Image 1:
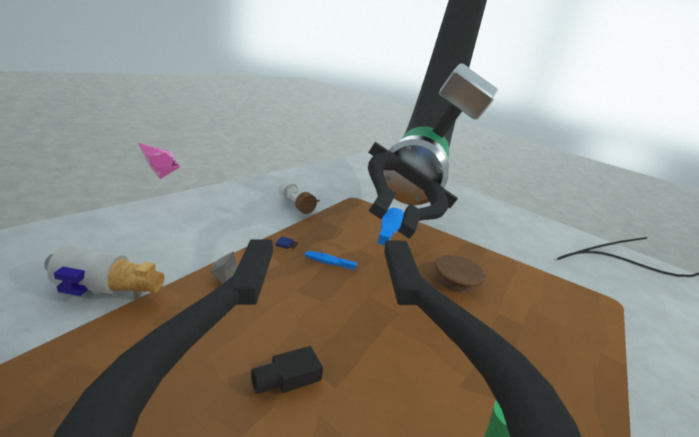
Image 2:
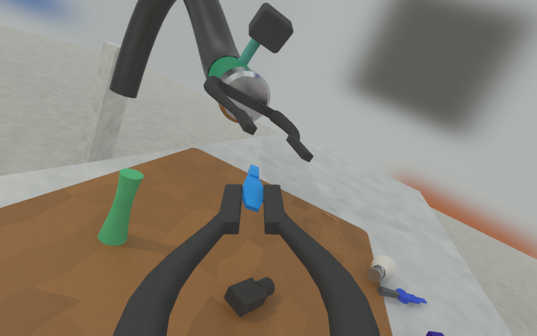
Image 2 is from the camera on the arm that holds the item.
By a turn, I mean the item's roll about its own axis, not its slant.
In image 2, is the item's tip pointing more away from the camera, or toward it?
Away
